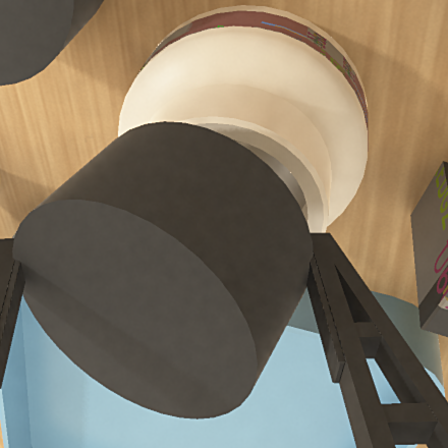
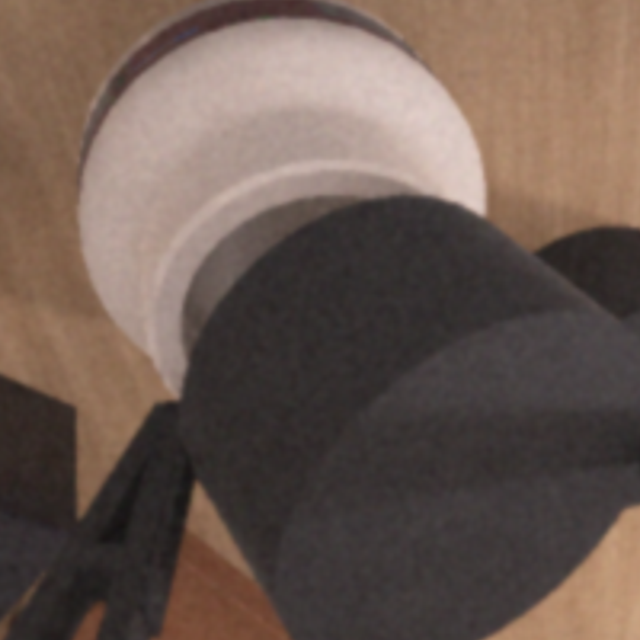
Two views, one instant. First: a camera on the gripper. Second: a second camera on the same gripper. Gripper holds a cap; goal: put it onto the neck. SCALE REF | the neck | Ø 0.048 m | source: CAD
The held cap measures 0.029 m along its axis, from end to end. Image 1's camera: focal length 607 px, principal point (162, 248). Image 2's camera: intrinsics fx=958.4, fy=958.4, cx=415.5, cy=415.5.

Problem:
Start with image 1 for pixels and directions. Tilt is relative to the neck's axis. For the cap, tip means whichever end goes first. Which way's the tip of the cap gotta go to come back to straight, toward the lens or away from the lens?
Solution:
Away
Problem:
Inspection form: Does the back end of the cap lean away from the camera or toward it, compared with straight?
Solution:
The back end leans 3.0° away from the camera.
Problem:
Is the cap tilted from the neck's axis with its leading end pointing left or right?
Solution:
Right
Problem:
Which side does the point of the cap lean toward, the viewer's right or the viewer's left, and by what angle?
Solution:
The viewer's right, 14.8°
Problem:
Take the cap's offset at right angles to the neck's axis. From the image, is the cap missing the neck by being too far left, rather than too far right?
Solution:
Yes
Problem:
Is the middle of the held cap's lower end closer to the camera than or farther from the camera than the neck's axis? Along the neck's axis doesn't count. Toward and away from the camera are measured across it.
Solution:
Closer
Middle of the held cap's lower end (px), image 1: (196, 231)
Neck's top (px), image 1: (219, 213)
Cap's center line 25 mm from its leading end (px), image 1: (135, 306)
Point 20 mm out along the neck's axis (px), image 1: (202, 271)
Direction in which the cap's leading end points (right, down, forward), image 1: [0.49, -0.58, 0.65]
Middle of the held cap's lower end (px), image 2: (365, 375)
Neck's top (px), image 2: (324, 323)
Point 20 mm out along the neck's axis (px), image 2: (355, 413)
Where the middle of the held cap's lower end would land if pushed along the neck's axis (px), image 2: (349, 331)
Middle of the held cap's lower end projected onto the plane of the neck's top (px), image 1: (205, 203)
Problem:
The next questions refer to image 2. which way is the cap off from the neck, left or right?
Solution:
right
